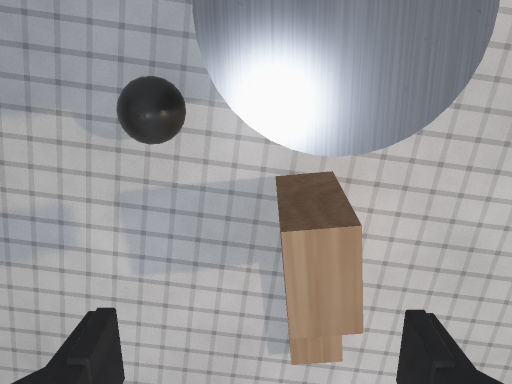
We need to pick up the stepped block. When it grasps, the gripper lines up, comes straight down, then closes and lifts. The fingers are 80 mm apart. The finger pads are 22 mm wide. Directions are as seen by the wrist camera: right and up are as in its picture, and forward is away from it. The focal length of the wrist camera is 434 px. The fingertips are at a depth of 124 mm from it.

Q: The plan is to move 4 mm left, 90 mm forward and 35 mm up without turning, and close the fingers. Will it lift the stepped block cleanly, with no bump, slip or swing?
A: No.

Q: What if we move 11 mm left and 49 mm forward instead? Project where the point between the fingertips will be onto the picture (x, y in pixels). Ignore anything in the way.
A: (231, 302)

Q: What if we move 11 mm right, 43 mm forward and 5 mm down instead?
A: (286, 317)
